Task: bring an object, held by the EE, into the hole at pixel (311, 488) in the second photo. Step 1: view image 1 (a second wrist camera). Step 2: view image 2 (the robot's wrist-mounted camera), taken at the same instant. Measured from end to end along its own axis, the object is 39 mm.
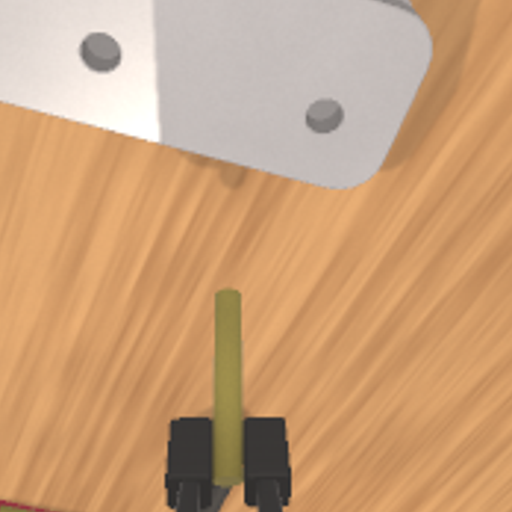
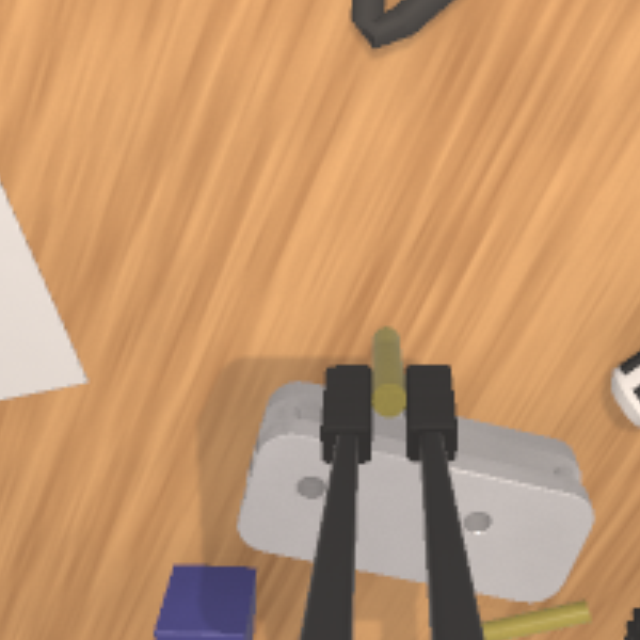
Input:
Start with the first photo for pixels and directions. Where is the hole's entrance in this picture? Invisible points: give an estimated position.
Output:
(324, 117)
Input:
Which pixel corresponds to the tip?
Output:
(228, 295)
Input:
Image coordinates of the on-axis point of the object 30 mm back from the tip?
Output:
(228, 431)
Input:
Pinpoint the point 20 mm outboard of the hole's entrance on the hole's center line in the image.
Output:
(338, 173)
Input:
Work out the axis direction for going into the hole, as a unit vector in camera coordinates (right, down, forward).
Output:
[-0.03, -0.60, 0.80]
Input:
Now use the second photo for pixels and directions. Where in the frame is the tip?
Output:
(386, 340)
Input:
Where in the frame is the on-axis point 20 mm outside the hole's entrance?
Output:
(303, 558)
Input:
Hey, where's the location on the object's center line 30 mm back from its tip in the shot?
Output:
(388, 382)
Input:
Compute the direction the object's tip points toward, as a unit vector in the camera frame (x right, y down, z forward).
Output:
[-0.05, -0.06, 1.00]
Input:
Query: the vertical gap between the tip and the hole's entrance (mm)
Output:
1 mm
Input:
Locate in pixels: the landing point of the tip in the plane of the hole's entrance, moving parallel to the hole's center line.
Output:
(386, 337)
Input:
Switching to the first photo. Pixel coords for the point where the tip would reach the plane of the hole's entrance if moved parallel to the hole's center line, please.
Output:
(228, 292)
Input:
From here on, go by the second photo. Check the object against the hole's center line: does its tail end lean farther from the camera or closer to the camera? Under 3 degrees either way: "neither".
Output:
Closer
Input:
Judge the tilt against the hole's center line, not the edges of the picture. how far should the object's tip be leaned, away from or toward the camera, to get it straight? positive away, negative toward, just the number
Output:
-19°
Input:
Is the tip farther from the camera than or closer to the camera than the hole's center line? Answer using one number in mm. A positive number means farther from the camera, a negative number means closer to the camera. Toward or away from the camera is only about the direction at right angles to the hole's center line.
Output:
-42
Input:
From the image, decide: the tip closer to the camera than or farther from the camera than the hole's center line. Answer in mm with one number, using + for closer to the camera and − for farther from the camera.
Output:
42
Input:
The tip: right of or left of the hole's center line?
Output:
Right
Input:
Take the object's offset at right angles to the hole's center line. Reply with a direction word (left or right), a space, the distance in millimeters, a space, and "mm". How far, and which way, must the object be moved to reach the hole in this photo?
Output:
left 15 mm
